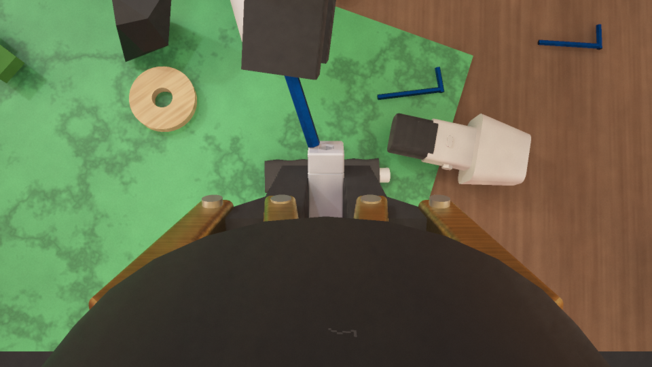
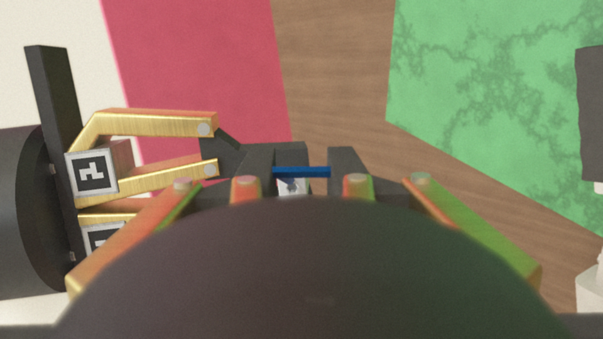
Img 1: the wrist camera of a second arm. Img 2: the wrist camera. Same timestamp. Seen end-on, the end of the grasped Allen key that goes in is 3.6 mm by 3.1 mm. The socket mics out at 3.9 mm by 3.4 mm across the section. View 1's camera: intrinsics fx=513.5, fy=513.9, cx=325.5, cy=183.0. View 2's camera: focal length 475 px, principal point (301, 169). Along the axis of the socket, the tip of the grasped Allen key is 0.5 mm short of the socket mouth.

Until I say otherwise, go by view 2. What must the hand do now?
Swing the grasped Allen key's tail end 17° down in the image, pivoting on its tip. Roll it 5° counterclockwise, as seen from its tail end. Move the grasped Allen key 0.7 mm right and 3.1 mm down in the image. Then slide it straight in.
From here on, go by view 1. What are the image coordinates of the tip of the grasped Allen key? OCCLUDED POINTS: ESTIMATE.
(314, 145)
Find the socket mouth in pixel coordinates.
(325, 147)
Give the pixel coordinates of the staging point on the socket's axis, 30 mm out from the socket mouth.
(325, 31)
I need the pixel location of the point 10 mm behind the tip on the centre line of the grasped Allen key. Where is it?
(302, 110)
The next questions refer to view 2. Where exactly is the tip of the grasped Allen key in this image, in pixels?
(290, 180)
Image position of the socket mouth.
(292, 188)
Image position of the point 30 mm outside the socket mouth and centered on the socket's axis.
(285, 213)
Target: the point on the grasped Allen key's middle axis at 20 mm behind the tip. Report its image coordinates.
(285, 176)
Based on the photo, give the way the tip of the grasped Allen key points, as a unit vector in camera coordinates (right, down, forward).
[0.05, 0.07, 1.00]
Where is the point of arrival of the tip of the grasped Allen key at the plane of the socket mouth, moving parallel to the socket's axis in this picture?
(290, 179)
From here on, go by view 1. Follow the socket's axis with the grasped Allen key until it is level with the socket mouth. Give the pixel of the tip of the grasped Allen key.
(314, 147)
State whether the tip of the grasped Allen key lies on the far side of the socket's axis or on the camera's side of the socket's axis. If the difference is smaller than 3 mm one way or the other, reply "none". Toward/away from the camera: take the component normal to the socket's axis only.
none
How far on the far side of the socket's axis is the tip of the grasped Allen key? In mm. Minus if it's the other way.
-0.4
